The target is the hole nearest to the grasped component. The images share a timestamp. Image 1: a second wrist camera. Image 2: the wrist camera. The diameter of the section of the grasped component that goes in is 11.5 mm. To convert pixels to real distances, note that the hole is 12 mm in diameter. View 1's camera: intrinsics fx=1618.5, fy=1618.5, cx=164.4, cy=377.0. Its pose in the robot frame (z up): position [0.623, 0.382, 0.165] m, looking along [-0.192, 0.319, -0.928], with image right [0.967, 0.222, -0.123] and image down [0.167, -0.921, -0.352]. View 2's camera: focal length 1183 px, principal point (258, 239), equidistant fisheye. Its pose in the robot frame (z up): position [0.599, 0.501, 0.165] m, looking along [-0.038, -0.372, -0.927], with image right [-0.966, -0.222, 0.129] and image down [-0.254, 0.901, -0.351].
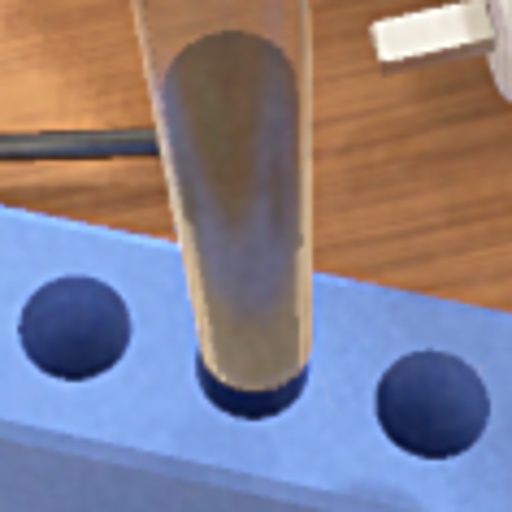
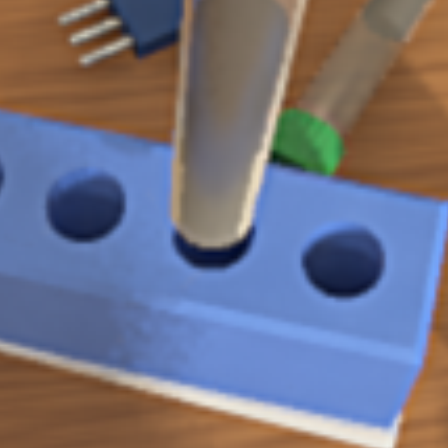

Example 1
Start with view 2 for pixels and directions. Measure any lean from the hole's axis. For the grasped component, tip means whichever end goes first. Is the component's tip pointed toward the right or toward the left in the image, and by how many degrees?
Toward the left, 5°
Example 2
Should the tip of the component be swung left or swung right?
It should be swung right.
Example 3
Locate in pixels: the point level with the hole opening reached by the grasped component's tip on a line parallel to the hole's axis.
(212, 232)
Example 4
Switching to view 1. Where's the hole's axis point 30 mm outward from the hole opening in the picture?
(270, 250)
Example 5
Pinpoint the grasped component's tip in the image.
(256, 340)
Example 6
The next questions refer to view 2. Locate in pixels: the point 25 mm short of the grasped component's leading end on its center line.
(223, 129)
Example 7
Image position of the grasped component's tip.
(210, 210)
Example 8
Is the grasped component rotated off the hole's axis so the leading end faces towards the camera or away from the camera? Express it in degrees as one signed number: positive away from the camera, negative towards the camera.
2
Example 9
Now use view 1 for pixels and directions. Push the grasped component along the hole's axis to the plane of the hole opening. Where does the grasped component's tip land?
(252, 365)
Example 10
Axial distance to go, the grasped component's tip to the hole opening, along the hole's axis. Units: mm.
7.5 mm
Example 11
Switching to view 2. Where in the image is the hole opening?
(212, 231)
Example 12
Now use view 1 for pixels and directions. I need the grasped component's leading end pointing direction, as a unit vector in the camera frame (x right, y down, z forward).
[0.09, 0.35, 0.93]
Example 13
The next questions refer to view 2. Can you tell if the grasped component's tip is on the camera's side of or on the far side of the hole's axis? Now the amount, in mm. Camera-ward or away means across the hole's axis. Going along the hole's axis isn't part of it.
0.0 mm
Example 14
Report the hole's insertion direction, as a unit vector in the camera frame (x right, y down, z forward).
[0.00, 0.38, 0.92]
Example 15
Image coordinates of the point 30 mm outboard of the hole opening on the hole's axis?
(204, 134)
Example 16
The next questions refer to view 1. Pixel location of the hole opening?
(252, 365)
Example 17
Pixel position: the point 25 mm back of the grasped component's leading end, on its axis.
(245, 232)
